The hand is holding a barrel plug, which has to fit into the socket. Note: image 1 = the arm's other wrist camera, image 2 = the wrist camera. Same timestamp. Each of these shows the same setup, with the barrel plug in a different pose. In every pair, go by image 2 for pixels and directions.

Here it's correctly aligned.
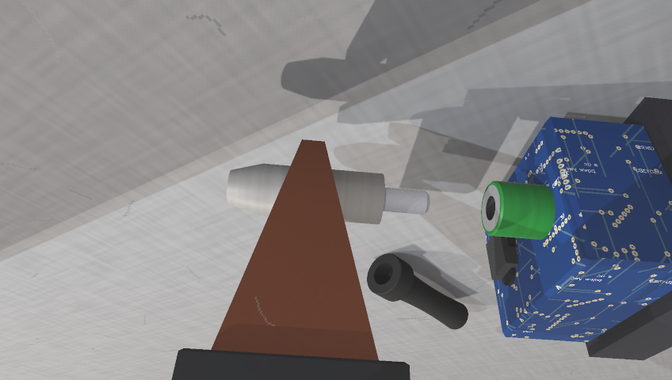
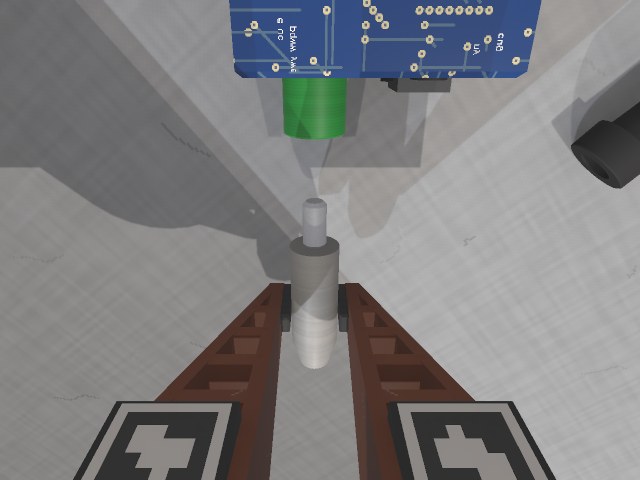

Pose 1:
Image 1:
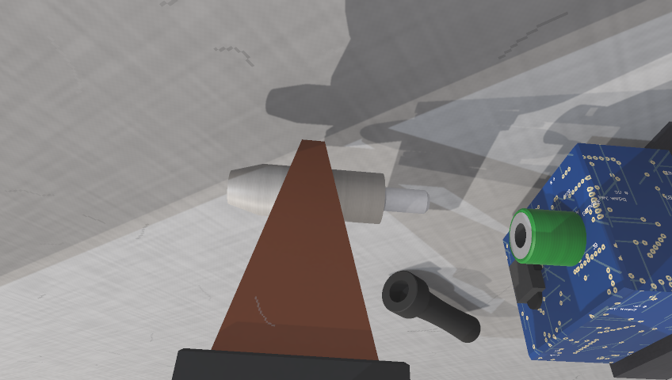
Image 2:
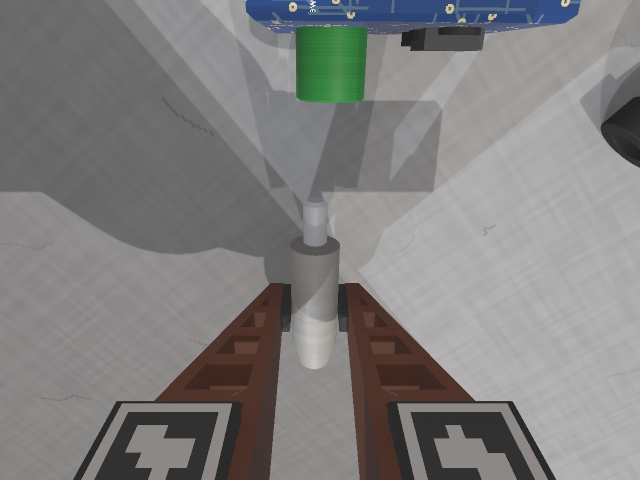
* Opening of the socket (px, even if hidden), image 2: (330, 99)
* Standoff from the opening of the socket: 22.0 mm

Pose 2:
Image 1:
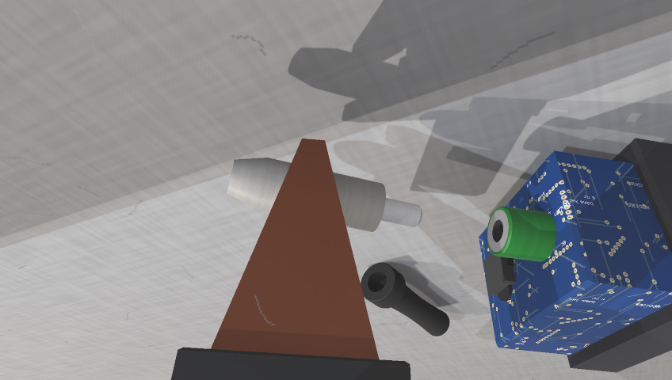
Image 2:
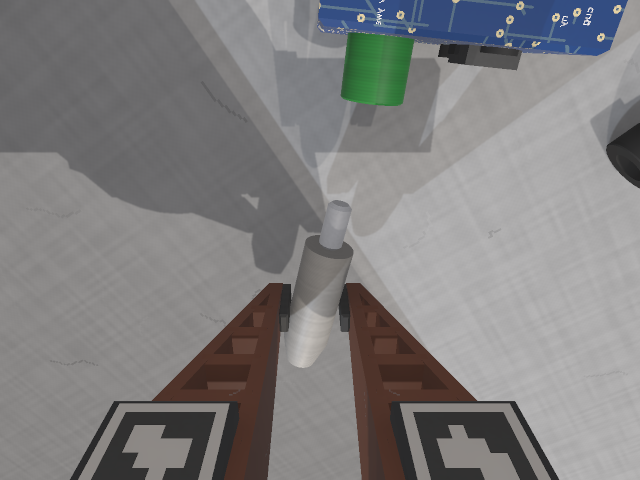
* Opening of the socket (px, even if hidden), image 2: (371, 101)
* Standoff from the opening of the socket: 22.2 mm

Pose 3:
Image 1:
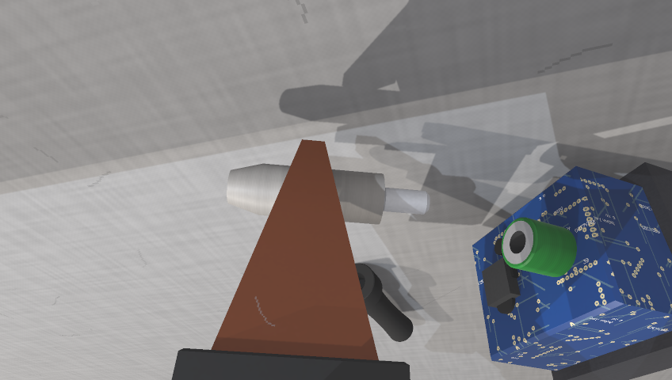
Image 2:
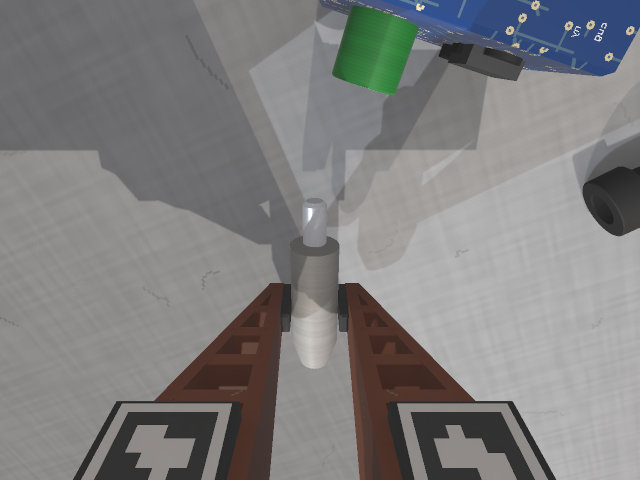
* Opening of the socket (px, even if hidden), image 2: (362, 85)
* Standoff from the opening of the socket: 26.1 mm
